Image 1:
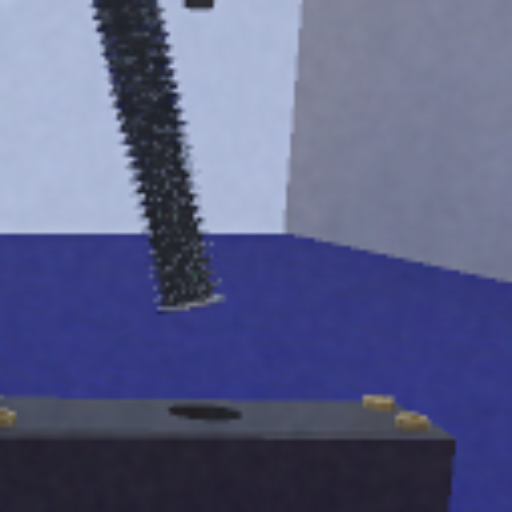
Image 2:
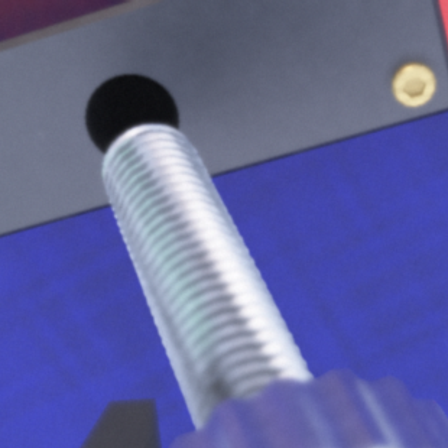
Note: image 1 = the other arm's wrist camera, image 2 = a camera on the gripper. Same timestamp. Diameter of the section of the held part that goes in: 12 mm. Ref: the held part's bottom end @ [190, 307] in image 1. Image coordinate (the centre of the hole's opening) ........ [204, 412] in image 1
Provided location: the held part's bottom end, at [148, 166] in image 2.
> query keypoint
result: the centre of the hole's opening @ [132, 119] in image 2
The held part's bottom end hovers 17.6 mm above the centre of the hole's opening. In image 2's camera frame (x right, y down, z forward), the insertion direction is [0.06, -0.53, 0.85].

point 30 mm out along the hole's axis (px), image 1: [217, 234]
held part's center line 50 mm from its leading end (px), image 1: [127, 9]
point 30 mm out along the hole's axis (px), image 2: [110, 212]
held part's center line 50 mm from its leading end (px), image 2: [260, 417]
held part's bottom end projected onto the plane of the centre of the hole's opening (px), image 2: [158, 115]
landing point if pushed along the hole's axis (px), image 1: [183, 411]
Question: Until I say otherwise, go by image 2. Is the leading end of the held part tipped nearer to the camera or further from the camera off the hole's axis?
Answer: nearer
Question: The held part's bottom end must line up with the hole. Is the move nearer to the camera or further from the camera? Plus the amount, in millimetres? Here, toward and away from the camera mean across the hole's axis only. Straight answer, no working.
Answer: further, 1.4 mm
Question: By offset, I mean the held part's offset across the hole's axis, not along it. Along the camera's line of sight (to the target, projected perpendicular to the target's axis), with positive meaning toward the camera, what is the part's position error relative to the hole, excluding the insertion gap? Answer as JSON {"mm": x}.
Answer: {"mm": 1.4}
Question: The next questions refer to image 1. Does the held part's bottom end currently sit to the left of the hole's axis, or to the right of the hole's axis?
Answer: left
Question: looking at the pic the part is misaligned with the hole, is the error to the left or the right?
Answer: to the left
